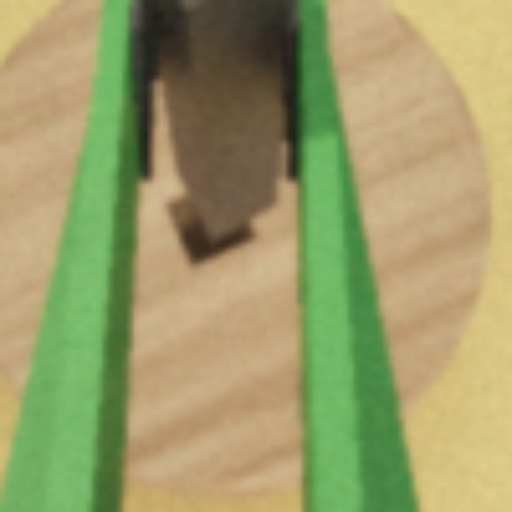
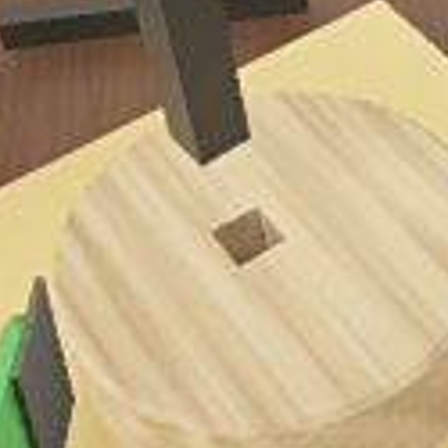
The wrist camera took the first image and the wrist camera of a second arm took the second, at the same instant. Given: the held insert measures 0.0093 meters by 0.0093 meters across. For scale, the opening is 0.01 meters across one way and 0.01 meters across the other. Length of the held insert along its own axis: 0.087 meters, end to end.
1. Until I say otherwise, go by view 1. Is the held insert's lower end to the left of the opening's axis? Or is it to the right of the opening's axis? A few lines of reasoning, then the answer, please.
Tip at [227, 190], opening at [210, 220]
Gap along the axis ≈ 28.1 mm
Pushed straight in, it lands at [229, 236]
Its miss has a component of 19.7 px to the right
Scale that way ≈ 7.17 px/mm
Offset = 19.7 / 7.17 = 2.7 mm
Answer: Right

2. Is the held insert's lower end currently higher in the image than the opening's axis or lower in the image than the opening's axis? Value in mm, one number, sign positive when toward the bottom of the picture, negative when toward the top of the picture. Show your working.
Tip at [227, 190], opening at [210, 220]
Gap along the axis ≈ 28.1 mm
Pushed straight in, it lands at [229, 236]
Its miss has a component of 15.9 px toward the bottom of the picture
Scale that way ≈ 7.21 px/mm
Offset = 15.9 / 7.21 = 2.2 mm
Answer: 2.2

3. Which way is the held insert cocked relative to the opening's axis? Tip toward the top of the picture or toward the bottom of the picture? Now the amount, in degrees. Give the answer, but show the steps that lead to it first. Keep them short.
Tip at [227, 190]
50 mm back along its center line: [220, 72]
If it were straight, that would be at [220, 72]
The difference has a component of 0.0 px toward the bottom of the picture
At about 10.03 px/mm, that's 0.0 / 10.03 = 0.0 mm
Its top leans asin(0.0 / 50) = 0° that way
Answer: 0°

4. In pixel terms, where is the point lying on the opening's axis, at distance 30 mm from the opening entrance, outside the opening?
[204, 169]

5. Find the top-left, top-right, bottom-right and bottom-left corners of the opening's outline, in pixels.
[163, 202], [228, 173], [257, 238], [191, 268]

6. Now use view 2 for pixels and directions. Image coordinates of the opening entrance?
[248, 235]

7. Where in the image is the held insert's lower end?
[210, 137]

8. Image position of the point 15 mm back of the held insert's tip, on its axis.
[193, 66]

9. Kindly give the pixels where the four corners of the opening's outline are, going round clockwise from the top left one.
[209, 231], [258, 205], [288, 239], [238, 267]

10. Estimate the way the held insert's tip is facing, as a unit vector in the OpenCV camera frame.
[0.08, 0.66, 0.74]

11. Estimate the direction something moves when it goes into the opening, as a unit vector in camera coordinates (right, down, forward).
[0.08, 0.66, 0.74]

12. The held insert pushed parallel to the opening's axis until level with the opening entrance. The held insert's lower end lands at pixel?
[237, 250]
